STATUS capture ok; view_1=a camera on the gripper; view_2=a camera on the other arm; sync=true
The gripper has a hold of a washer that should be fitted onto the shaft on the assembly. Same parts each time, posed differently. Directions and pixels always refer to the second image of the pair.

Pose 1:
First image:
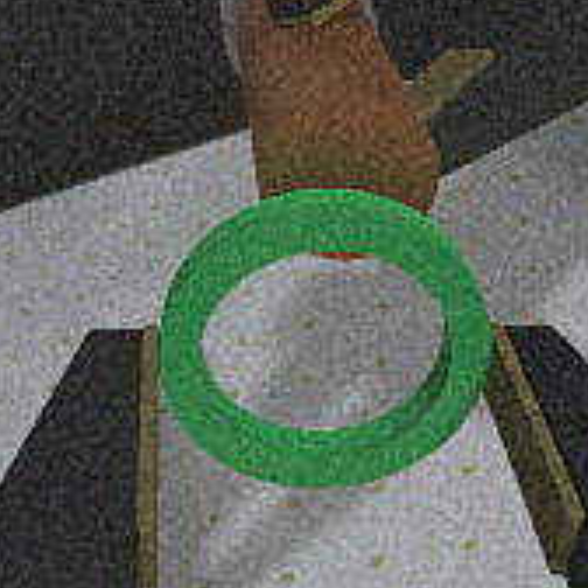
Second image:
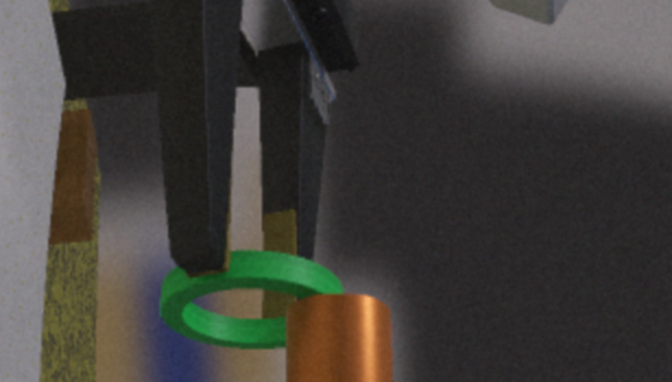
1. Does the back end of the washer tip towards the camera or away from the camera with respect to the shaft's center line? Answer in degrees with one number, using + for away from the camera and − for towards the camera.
2
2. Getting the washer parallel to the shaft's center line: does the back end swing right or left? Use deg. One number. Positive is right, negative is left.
-1
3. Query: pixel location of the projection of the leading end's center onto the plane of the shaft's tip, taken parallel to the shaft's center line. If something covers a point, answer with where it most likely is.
(251,327)

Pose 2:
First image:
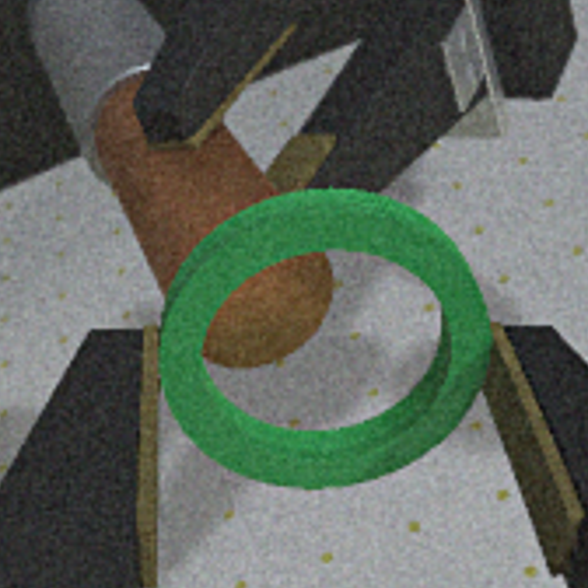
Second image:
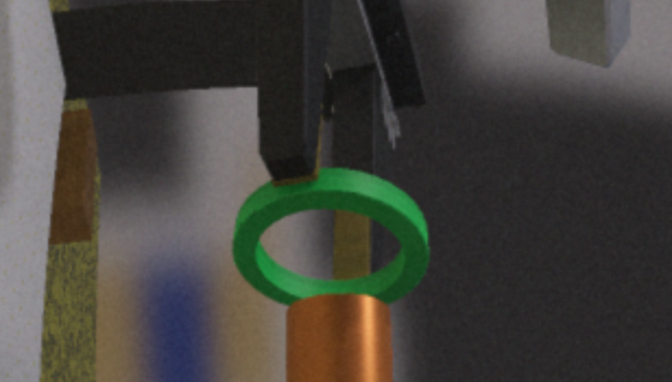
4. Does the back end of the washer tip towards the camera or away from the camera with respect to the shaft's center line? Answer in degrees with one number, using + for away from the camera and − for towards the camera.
13
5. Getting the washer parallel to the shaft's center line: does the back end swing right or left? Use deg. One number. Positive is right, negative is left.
-3
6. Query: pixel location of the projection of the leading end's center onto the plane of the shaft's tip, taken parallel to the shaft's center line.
(331,304)

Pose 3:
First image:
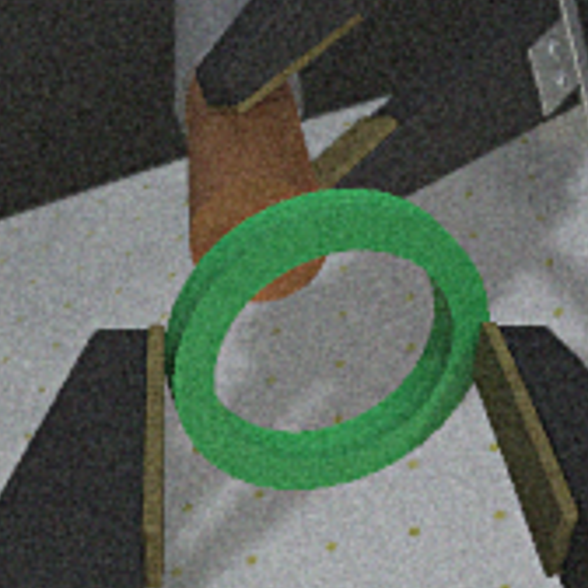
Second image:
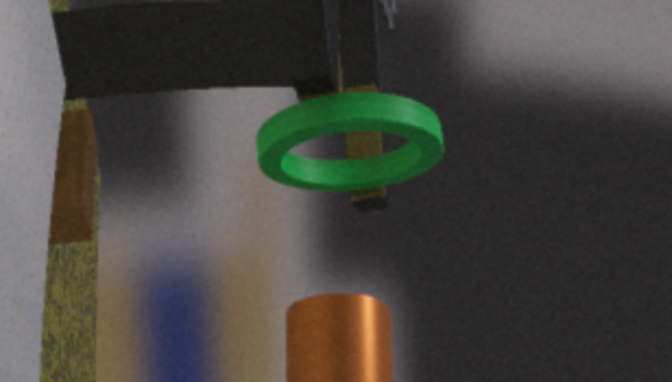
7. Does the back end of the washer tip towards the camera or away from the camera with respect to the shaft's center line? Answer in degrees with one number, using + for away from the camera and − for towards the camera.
-12
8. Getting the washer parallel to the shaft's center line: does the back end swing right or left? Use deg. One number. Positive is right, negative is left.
3
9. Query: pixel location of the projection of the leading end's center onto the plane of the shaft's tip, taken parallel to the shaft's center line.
(357,301)
